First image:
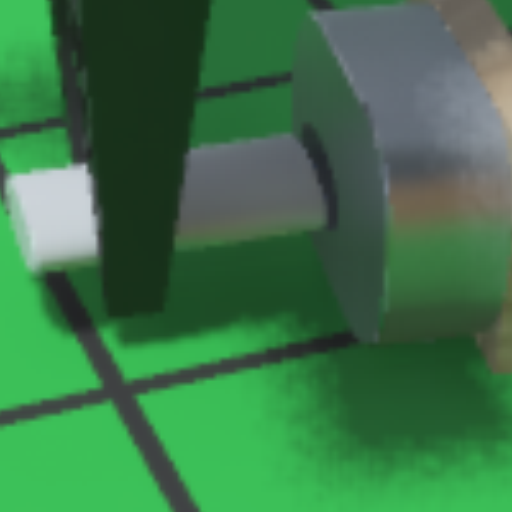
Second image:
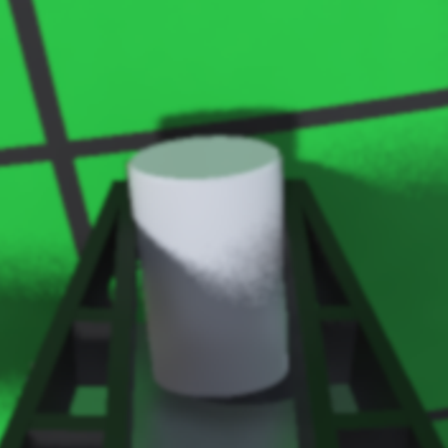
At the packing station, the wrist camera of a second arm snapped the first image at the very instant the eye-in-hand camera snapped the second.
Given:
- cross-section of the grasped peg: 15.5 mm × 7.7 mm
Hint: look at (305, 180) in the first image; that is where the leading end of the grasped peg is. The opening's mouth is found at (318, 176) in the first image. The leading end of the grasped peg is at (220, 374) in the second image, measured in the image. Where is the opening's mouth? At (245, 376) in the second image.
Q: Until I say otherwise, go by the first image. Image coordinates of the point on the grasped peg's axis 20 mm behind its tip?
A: (129, 207)
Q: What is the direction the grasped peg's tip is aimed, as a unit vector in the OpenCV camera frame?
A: [0.97, -0.18, 0.16]
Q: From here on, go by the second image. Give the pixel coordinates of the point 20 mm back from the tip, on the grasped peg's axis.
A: (211, 248)
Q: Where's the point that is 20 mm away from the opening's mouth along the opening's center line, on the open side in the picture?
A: (252, 253)
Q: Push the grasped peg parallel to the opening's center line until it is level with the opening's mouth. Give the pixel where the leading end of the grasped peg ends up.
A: (220, 387)
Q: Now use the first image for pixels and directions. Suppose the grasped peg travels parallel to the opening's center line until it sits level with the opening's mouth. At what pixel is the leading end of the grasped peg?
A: (326, 178)
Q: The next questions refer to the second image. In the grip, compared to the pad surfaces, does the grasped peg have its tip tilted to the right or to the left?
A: right
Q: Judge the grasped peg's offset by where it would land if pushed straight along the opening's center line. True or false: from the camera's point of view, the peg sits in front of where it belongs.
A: True
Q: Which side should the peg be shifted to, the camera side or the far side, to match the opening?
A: The far side, 1.9 mm.
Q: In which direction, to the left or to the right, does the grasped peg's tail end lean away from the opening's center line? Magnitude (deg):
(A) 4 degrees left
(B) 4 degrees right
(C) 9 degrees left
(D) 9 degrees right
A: A
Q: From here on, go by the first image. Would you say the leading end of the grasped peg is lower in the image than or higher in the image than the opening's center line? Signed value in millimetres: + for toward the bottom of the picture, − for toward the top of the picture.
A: +0.2
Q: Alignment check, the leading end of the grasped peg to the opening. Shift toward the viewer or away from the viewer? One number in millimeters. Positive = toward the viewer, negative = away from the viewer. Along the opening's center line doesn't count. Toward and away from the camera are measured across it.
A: -3.5
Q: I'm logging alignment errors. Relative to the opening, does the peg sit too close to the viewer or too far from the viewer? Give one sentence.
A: It sits too close to the viewer.
